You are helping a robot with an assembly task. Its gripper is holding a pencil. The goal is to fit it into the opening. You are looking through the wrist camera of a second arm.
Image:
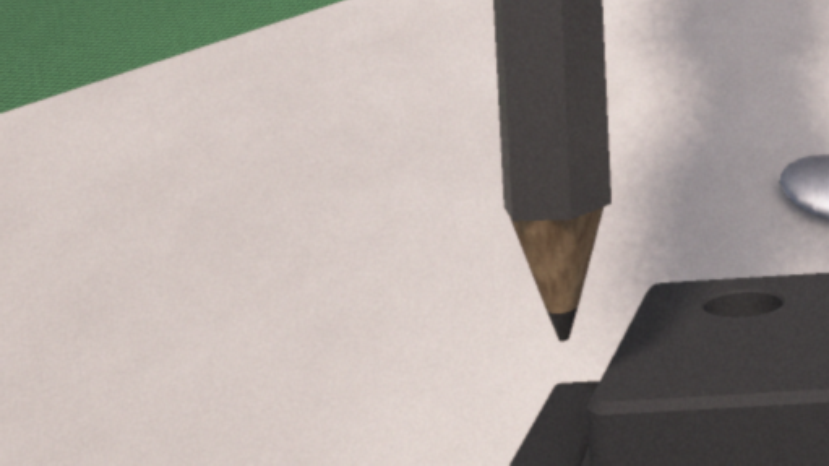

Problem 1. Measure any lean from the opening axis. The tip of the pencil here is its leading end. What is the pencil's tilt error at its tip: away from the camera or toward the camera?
The tip is off by 8° away from the camera.

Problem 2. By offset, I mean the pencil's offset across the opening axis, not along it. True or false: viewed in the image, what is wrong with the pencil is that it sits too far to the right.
False

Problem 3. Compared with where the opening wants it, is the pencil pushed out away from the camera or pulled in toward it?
Pulled in
